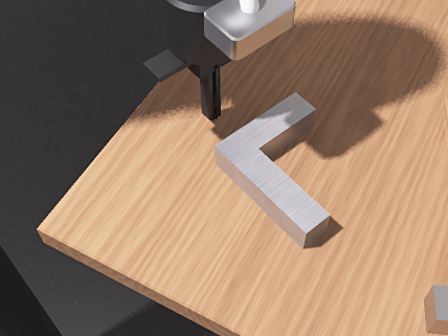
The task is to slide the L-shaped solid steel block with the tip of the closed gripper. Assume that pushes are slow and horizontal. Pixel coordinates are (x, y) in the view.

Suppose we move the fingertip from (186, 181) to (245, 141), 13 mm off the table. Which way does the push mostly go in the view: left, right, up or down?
right

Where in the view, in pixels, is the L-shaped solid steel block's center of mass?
(272, 164)

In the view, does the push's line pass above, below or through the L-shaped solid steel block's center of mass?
Above it

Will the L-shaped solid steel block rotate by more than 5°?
Yes.
